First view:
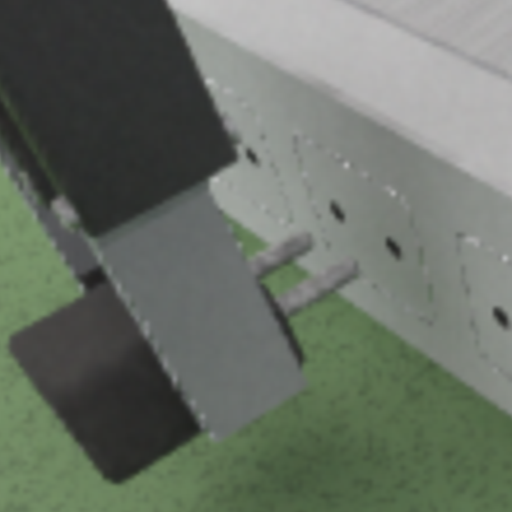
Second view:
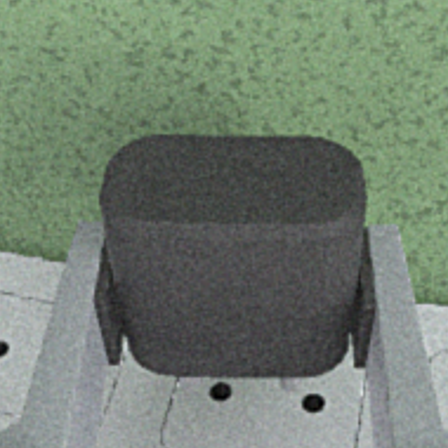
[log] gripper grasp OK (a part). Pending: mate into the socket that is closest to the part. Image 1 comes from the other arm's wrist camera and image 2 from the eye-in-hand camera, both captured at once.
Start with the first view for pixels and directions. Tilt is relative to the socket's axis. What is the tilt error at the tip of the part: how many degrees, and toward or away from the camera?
5° toward the camera
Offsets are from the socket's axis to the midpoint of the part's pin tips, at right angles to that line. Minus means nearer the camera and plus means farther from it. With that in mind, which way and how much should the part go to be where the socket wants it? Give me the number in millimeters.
+4.5 mm
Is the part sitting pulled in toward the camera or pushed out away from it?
Pulled in toward the camera, 4.5 mm.
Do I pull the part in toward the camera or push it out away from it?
Push it out away from the camera, 4.5 mm.
